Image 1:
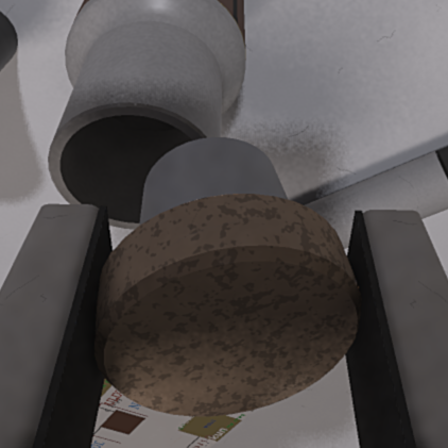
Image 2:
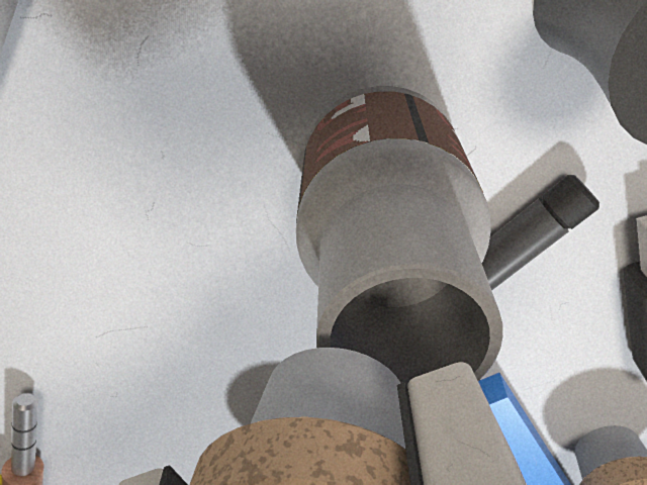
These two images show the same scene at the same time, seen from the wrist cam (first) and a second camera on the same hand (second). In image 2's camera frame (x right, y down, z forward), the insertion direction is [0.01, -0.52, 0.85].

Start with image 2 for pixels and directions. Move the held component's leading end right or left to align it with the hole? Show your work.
Leading end at (336, 397), hole at (409, 343)
Gap along the axis ≈ 4.2 mm
Pushed straight in, it lands at (336, 375)
Its miss has a component of 75.3 px left
Scale that way ≈ 7.28 px/mm
Offset = 75.3 / 7.28 = 10.3 mm
=> right
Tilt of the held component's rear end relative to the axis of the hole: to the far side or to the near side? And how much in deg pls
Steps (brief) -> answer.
Leading end at (336, 397)
10 mm back along its center line: (326, 462)
If it were straight, that would be at (336, 459)
The difference has a component of 2.9 px to the far side
At about 5.56 px/mm, that's 2.9 / 5.56 = 0.5 mm
Its rear end leans asin(0.5 / 10) = 3° that way, so its leading end points to the near side
=> far side, 3°
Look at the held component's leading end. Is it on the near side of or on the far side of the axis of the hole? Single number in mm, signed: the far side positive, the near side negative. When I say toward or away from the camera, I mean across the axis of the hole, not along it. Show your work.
Image 2: leading end at (336, 397), hole at (409, 343)
Image 1: leading end at (211, 188), hole at (134, 172)
Let g be the gap along the axis, d the offset away from image 2's camera, and s the offset to the right in image 2
s ≈ -10.3 mm
In image 2 it looks 5.8 mm out along the axis: 0.66 g + 0.75 d + 0.07 s = 5.8
In image 1 it looks 0.4 mm out along the axis: 0.7 g - 0.7 d - 0.1 s = 0.4
Solving: g = 4.1 mm, d = 5.0 mm
=> +5.0
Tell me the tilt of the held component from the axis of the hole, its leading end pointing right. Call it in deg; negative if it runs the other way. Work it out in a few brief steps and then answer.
Leading end at (336, 397)
10 mm back along its center line: (326, 462)
If it were straight, that would be at (336, 459)
The difference has a component of 10.6 px left
At about 8.27 px/mm, that's 10.6 / 8.27 = 1.3 mm
Its rear end leans asin(1.3 / 10) = 7° that way, so its leading end points right
=> +7
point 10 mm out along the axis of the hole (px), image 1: (123, 226)
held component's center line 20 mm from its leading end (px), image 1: (230, 319)
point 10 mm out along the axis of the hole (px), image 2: (417, 398)
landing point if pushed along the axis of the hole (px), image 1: (212, 167)
